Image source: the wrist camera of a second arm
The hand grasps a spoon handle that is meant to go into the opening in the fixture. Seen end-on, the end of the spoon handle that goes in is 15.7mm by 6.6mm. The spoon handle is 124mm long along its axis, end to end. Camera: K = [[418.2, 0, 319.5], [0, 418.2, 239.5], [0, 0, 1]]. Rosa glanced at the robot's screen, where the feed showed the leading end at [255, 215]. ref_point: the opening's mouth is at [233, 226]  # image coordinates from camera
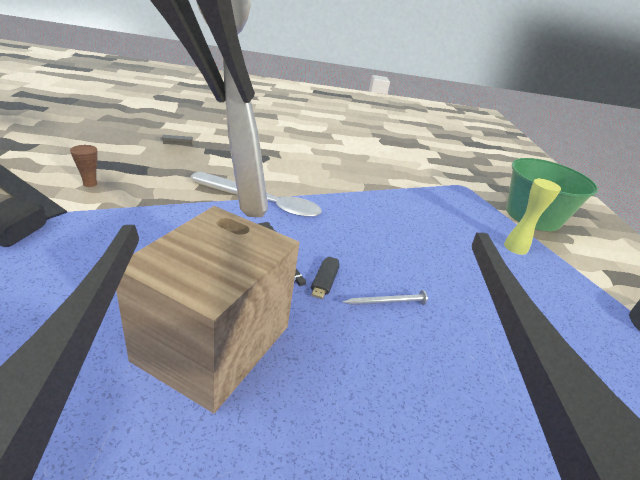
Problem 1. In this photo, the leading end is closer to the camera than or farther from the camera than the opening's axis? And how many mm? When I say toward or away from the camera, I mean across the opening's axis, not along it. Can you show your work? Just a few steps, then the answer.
Leading end at [255, 215], opening at [233, 226]
Gap along the axis ≈ 8.2 mm
Pushed straight in, it lands at [254, 228]
Its miss has a component of 1.5 px closer to the camera
Scale that way ≈ 1.05 px/mm
Offset = 1.5 / 1.05 = 1.4 mm
So: Closer, 1.4 mm
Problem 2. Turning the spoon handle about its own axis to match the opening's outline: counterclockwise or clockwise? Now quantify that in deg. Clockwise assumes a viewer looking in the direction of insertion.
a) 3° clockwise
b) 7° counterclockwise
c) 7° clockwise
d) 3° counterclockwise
c
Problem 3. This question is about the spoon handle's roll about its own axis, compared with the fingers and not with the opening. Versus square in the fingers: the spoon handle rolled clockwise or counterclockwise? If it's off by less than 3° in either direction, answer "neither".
Counterclockwise
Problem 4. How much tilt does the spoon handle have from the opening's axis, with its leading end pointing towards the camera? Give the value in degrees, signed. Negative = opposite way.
9
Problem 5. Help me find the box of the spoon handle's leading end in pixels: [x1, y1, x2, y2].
[246, 213, 263, 217]
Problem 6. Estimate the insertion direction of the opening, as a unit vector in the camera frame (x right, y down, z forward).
[-0.14, 0.81, 0.56]
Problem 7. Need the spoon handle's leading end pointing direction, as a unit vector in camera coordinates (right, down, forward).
[0.06, 0.89, 0.45]
